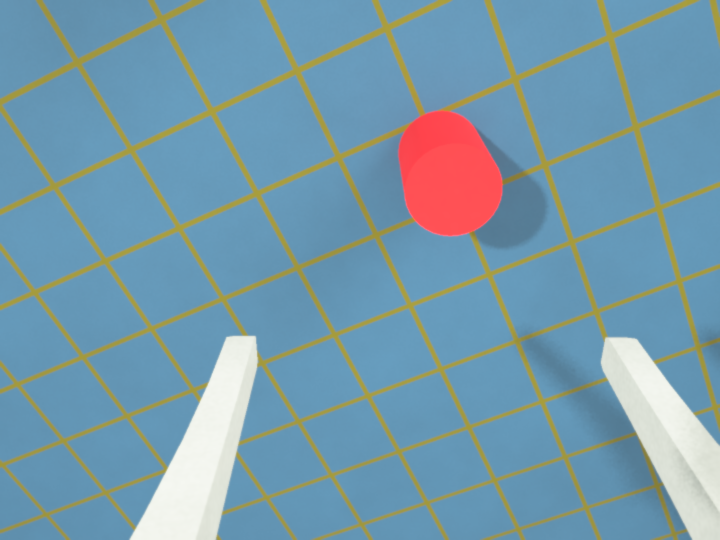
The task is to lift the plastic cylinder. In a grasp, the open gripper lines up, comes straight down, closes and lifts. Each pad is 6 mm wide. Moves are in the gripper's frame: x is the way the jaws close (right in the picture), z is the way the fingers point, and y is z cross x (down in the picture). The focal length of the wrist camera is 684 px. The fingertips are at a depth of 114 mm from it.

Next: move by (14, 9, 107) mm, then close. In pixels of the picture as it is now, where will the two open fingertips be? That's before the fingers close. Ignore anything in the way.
(352, 189) and (537, 190)

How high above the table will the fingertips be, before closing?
25 mm

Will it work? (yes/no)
yes

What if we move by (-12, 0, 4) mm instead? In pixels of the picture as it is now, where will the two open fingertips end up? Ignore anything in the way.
(191, 334) and (527, 336)

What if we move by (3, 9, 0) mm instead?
(277, 392) and (612, 394)

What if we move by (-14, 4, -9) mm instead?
(164, 399) and (531, 400)

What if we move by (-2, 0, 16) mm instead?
(260, 302) and (567, 303)

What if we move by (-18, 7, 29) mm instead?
(193, 300) and (469, 301)

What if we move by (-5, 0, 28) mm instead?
(250, 274) and (534, 275)

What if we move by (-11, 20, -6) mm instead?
(195, 463) and (531, 465)
